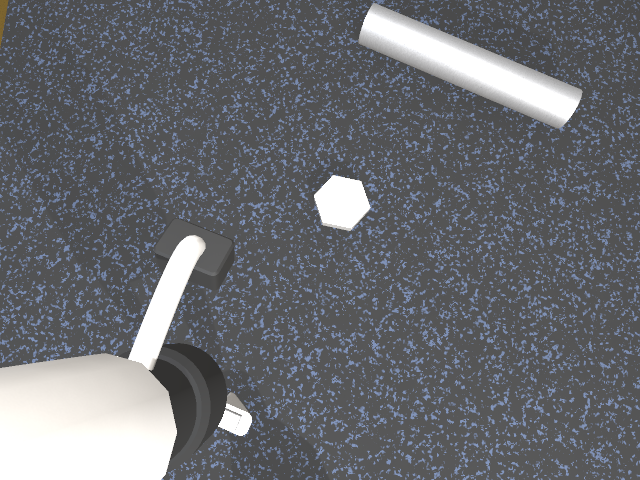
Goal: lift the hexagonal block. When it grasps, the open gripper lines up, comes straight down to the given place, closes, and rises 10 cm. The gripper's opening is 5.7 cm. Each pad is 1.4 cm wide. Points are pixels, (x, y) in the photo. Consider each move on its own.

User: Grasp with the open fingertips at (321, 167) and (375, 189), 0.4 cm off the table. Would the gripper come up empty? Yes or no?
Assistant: Yes

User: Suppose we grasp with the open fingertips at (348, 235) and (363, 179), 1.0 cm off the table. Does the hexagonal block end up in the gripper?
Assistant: Yes.

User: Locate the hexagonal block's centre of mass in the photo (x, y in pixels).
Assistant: (341, 203)
